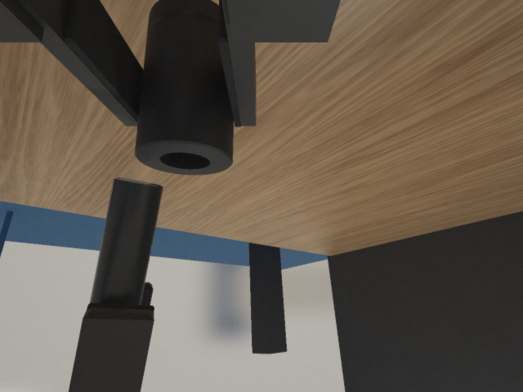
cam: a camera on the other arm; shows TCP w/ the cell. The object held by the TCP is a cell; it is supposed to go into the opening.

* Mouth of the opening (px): (185, 161)
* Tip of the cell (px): (139, 181)
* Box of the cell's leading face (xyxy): [115, 176, 162, 185]
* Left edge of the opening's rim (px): (159, 158)
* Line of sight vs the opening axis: 71°
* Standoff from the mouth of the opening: 5.5 mm
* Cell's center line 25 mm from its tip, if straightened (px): (128, 298)
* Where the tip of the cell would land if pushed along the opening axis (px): (141, 158)
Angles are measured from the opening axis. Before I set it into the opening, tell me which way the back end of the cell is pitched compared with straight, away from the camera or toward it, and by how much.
Away from the camera by 16°
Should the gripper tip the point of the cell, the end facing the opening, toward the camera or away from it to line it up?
Away from it
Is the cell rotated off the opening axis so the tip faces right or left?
Right
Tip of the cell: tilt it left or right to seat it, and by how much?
Left by 6°
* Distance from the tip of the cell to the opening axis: 9.7 mm
